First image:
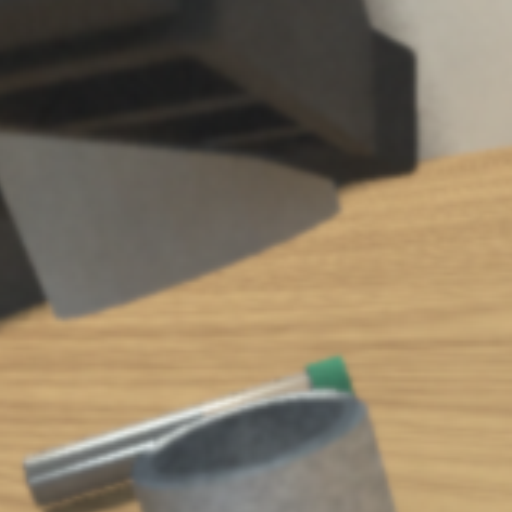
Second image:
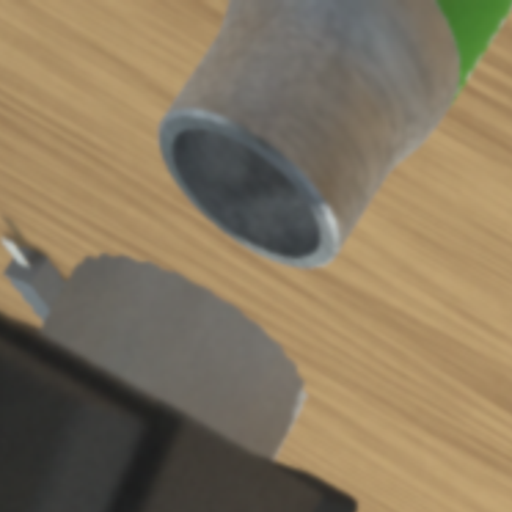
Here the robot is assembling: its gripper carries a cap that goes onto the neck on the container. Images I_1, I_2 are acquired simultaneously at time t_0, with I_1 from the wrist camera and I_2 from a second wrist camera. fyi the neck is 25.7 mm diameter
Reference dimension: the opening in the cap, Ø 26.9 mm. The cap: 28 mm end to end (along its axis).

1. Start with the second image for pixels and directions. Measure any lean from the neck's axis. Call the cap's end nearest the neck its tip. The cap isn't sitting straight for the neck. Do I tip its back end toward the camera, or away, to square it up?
Away

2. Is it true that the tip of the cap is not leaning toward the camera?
Yes

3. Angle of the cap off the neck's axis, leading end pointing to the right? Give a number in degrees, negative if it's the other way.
-4

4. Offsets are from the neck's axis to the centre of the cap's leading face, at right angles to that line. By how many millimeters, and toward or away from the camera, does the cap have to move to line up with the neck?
1.6 mm toward the camera.

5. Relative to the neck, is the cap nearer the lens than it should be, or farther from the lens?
Farther
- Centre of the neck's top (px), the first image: (246, 433)
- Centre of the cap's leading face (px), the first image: (199, 263)
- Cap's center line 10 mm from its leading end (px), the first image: (163, 171)
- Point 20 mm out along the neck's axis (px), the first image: (190, 250)
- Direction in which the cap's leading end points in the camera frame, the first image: [0.35, 0.91, 0.22]
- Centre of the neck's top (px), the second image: (246, 196)
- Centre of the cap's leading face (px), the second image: (189, 341)
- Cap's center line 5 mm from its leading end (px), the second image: (170, 376)
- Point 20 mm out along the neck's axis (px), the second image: (157, 333)
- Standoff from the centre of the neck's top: 18.0 mm
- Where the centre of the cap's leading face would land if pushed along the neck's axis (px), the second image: (267, 220)
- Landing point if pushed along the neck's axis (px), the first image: (247, 423)
